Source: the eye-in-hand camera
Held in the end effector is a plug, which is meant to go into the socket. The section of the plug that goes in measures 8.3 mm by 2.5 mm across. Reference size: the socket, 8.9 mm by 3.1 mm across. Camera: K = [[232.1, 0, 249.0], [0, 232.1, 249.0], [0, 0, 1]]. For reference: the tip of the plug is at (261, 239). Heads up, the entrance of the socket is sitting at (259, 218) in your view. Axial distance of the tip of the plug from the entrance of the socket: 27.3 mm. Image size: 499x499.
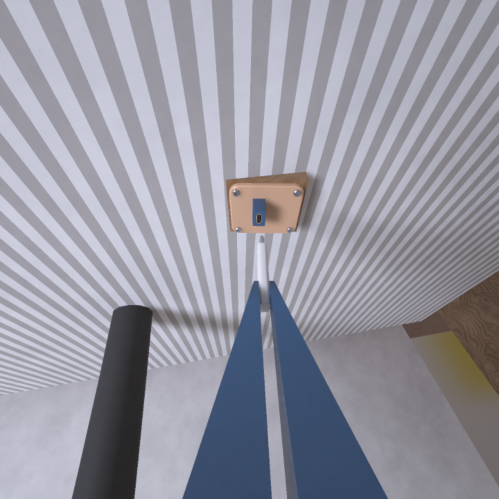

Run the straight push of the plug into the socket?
No. Shift the plug 1.2 mm left and 7.7 mm farther from the camera. Then guide it straight in.

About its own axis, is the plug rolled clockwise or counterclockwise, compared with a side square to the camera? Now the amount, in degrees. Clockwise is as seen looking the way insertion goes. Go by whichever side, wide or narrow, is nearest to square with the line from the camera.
Hard to tell from this view: probably between 13° clockwise and 16° counterclockwise. A closer look or another angle would help.
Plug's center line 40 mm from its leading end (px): (264, 295)
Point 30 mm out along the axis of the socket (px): (260, 250)
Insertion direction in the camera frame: [0.00, -0.78, 0.63]
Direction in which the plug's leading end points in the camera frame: [0.00, -0.78, 0.63]
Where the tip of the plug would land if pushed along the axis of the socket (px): (260, 210)
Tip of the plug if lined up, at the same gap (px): (260, 247)
